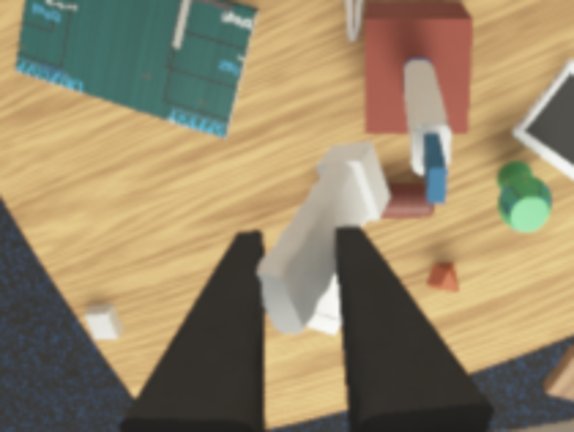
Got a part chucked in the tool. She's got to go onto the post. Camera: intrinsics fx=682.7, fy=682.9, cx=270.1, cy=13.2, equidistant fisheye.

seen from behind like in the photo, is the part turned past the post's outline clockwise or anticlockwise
anticlockwise

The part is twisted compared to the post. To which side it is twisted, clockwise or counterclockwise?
Counterclockwise

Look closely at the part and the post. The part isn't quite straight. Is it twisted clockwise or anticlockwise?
anticlockwise

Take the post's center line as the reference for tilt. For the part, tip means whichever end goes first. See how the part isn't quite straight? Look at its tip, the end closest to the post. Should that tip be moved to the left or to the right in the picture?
Left

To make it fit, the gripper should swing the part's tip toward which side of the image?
Left

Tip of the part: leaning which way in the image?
Right

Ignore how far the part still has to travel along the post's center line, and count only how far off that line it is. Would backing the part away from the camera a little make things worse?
No

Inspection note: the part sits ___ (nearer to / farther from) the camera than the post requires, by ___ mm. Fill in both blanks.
Nearer to, 7.1 mm

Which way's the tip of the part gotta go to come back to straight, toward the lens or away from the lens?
Away

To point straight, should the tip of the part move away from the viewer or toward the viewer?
away

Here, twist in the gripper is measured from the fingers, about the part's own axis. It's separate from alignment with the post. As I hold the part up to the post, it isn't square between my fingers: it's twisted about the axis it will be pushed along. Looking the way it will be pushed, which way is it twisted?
Counterclockwise

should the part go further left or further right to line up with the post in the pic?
further right

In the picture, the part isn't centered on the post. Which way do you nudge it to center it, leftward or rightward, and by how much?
Rightward, 20.5 mm

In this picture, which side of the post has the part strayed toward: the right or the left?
It has strayed toward the left.
